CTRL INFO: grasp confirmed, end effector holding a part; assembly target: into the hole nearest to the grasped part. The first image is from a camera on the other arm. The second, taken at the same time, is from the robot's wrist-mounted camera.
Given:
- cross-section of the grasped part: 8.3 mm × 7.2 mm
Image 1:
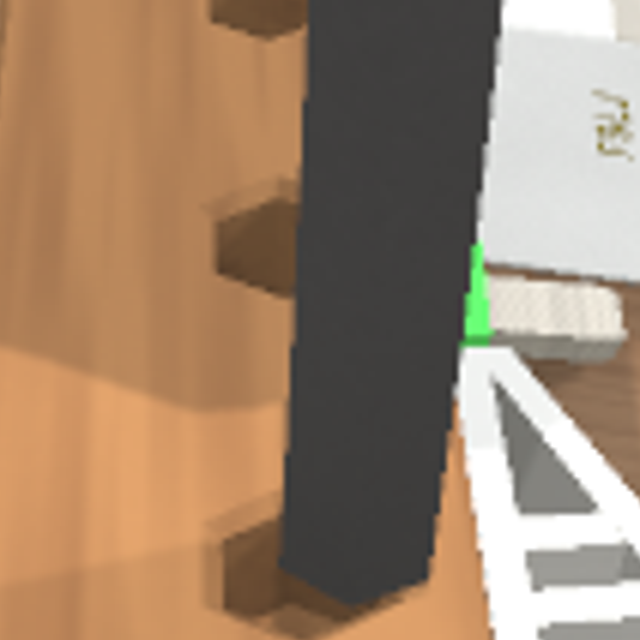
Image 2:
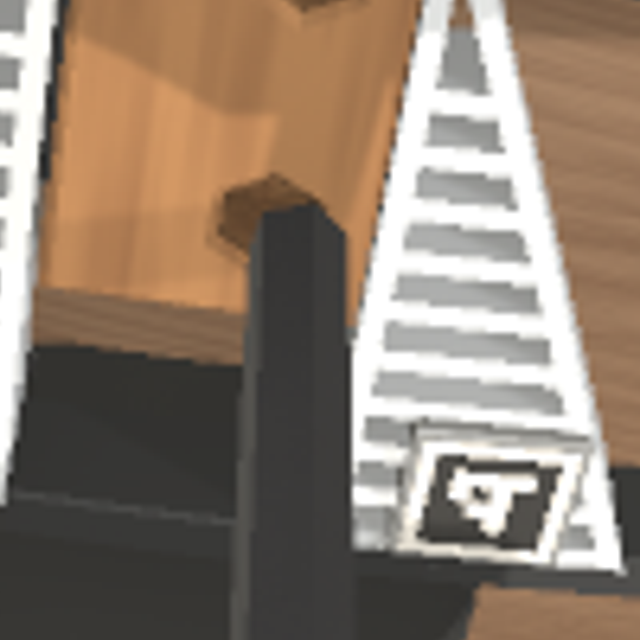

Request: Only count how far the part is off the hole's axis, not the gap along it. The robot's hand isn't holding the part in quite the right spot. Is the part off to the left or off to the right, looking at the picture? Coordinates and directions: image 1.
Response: It's off to the right.
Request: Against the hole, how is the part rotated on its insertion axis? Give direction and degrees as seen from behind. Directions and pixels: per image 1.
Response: Clockwise 9°
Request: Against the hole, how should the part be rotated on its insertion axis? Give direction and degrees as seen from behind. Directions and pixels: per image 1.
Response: Anticlockwise 9°
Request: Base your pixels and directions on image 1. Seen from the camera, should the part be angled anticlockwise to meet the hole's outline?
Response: Yes
